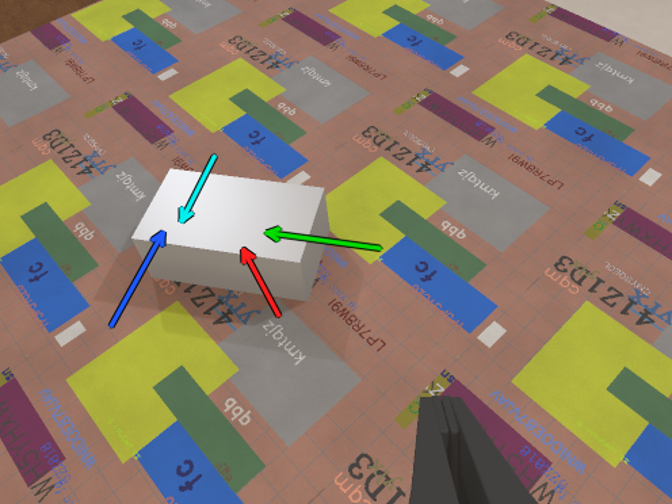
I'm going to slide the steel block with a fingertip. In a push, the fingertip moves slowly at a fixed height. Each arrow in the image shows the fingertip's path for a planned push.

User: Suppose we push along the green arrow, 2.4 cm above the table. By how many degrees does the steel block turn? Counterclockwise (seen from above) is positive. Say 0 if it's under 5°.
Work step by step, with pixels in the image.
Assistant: The push goes from (379, 248) to (267, 232).
In the image, it goes mostly left.
The center of mass is at (237, 233). Projected to the push's height, it's at (235, 229).
The push's line passes through the center of mass.
Pushing left, through the center of mass, slides it with almost no turn.
Answer: 0
